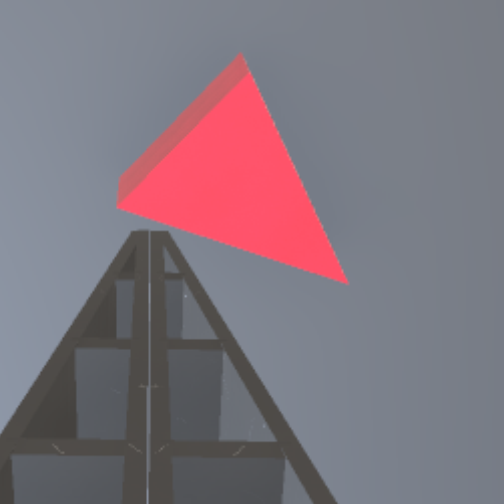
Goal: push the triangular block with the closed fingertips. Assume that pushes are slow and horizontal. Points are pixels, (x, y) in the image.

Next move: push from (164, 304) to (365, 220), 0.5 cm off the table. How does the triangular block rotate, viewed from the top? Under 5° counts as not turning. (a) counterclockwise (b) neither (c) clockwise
a

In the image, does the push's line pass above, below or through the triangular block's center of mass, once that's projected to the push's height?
Below it

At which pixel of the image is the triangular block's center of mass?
(235, 176)

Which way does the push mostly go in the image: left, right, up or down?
right
